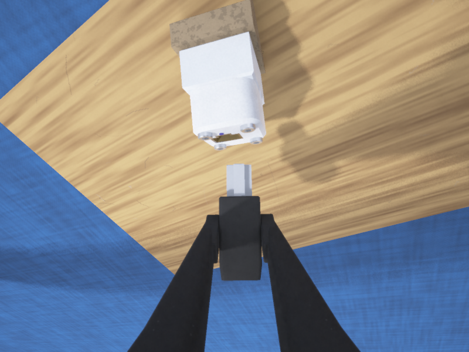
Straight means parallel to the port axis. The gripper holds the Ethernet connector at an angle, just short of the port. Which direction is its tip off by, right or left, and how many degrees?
Right, 5 degrees

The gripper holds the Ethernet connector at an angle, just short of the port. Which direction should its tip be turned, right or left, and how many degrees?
Left, 5 degrees

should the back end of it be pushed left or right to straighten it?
right

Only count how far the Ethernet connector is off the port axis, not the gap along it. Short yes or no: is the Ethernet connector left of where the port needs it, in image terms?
No

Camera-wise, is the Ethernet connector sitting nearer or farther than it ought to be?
farther

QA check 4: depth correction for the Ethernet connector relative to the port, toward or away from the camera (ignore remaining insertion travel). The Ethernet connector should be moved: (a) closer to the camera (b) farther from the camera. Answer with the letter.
a
